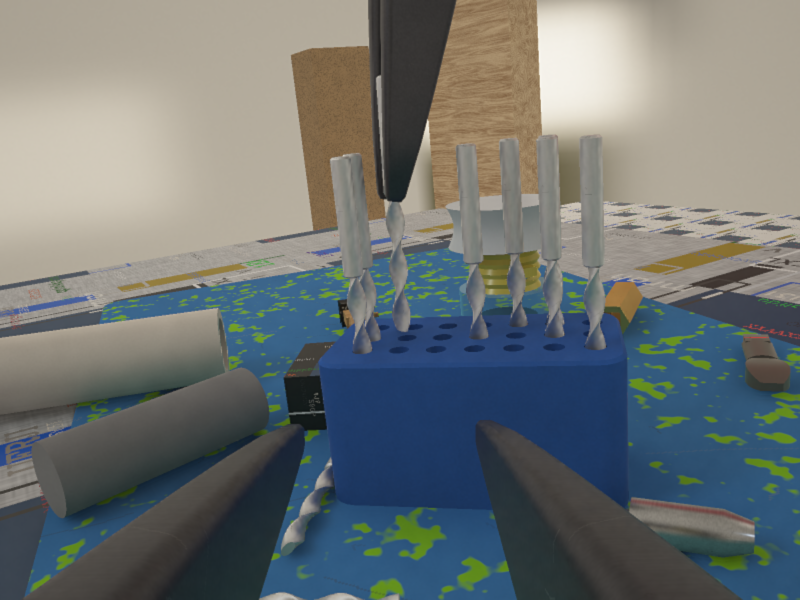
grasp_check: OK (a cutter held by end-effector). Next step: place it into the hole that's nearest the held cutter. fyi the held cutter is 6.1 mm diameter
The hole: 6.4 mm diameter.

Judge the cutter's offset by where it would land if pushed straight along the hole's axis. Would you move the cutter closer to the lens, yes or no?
Yes
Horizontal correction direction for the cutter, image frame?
right
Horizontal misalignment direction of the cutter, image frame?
left
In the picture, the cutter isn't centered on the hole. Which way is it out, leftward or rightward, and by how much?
Leftward, 1 mm
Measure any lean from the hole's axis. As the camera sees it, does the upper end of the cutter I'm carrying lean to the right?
Yes
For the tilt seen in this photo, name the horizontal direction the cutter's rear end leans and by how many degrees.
Right, 2°
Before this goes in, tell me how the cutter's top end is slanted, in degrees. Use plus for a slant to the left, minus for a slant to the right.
-2°
